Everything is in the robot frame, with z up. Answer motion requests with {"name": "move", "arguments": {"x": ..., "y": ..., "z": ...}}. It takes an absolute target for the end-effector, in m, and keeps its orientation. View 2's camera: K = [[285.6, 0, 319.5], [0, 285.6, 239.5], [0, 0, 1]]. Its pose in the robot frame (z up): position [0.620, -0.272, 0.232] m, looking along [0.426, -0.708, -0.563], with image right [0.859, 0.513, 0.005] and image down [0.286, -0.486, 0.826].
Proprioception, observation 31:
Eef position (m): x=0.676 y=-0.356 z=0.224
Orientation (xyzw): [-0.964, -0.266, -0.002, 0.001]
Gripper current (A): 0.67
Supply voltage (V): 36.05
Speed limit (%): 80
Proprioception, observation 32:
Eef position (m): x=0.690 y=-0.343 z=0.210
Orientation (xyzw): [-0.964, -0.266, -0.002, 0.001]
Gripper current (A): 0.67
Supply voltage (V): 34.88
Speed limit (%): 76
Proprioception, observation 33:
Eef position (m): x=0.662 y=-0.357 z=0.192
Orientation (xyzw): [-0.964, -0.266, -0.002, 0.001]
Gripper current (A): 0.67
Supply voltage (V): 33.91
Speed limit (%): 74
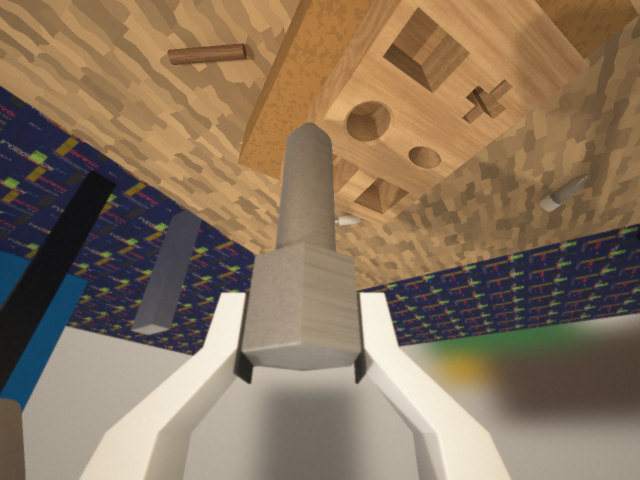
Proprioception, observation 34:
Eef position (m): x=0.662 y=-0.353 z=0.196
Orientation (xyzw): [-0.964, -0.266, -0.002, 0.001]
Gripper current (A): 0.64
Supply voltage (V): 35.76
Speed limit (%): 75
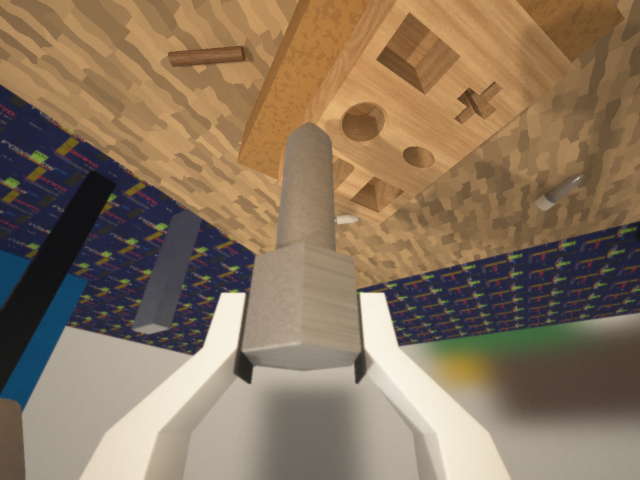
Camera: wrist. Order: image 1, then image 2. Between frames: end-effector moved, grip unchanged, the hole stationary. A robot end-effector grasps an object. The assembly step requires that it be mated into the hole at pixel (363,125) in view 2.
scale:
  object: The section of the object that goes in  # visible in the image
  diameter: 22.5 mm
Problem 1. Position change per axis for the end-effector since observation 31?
x=-0.014 y=0.003 z=-0.028

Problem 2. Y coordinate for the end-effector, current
-0.353 m

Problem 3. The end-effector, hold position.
{"name": "move", "arguments": {"x": 0.662, "y": -0.353, "z": 0.196}}

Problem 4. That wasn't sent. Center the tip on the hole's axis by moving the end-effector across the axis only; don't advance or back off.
{"name": "move", "arguments": {"x": 0.693, "y": -0.345, "z": 0.196}}
